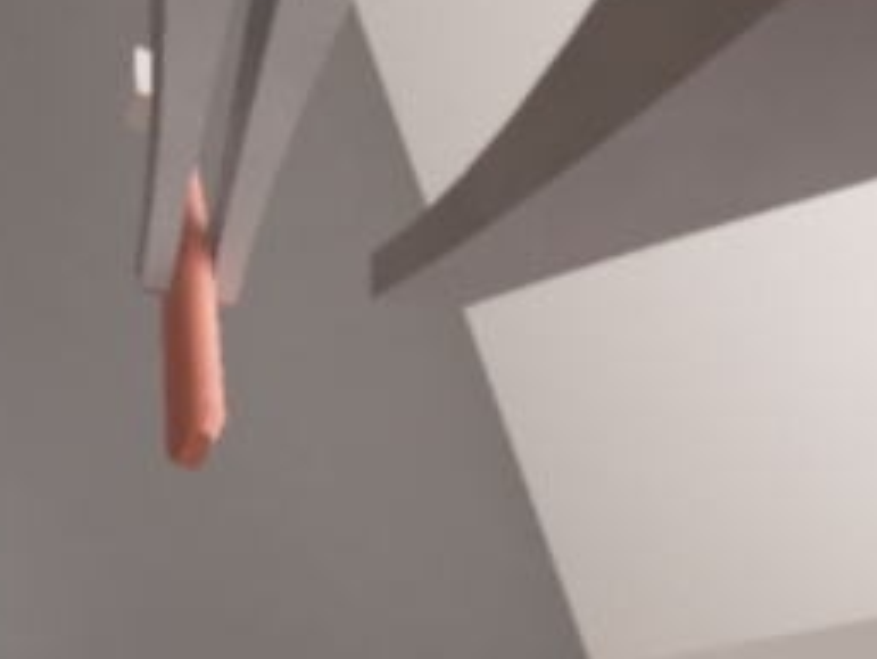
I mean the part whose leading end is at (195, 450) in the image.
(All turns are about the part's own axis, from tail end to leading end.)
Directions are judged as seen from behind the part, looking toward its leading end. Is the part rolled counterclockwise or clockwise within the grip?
counterclockwise

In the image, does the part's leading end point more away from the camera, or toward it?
toward

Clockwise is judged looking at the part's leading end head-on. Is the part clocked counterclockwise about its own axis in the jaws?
no
